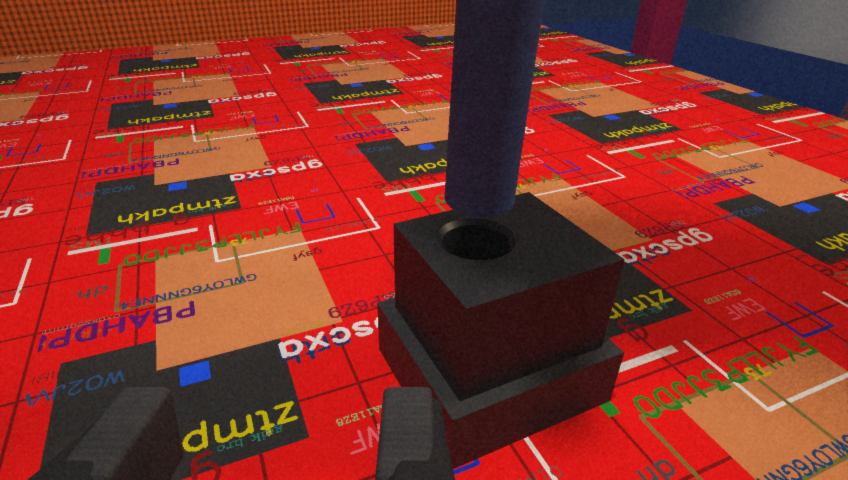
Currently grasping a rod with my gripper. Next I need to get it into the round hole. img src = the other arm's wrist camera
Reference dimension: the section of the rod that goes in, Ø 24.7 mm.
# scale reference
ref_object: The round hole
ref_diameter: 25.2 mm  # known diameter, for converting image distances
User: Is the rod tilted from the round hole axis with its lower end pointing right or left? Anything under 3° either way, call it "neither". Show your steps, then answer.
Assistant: Lower end at (479, 198)
50 mm back along its center line: (494, 54)
If it were straight, that would be at (490, 52)
The difference has a component of 4.0 px right
At about 3.35 px/mm, that's 4.0 / 3.35 = 1.2 mm
Its top leans asin(1.2 / 50) = 1° that way, so its lower end points left
Answer: neither
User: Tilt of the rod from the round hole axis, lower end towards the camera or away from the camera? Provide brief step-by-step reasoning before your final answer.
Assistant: If it were straight, the rod would be seen about 62° from end-on
It's seen about 59° from end-on
Its top leans 62 - 59 = 3° towards the camera, so its lower end points away from the camera
Answer: Away
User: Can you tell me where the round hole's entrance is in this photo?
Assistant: (476, 237)
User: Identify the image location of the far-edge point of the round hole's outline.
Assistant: (477, 220)
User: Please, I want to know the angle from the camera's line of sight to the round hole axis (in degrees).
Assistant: 58°
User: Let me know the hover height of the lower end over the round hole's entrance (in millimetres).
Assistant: 16.4 mm
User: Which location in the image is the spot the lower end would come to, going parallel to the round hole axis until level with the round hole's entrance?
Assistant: (476, 237)
